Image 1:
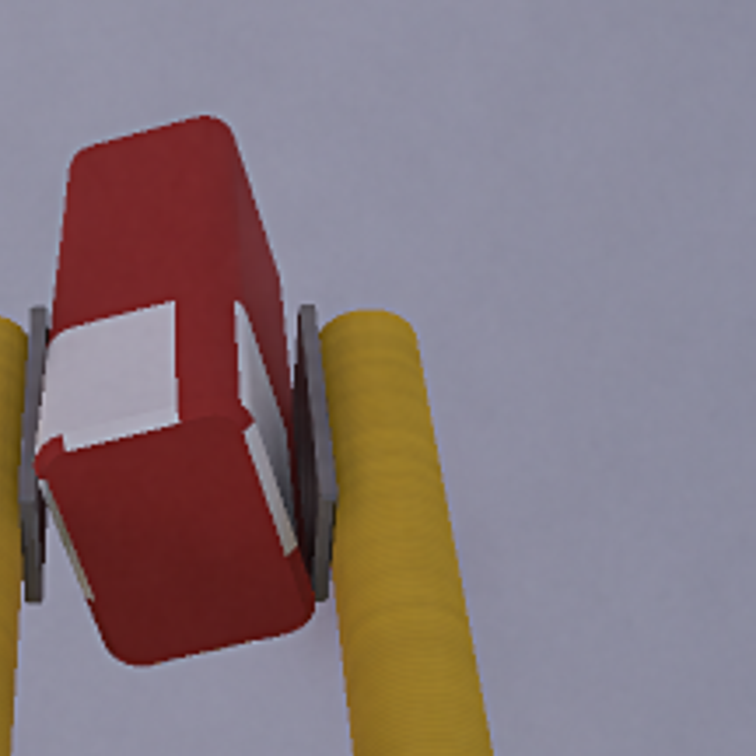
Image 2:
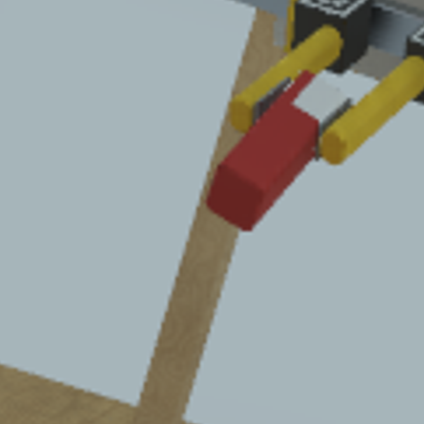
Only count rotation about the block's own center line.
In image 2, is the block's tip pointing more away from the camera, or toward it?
toward
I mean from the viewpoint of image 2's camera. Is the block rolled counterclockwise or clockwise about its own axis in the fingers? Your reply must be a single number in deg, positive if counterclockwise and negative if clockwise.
-17.1
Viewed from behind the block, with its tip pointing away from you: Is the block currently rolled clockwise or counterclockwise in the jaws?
counterclockwise
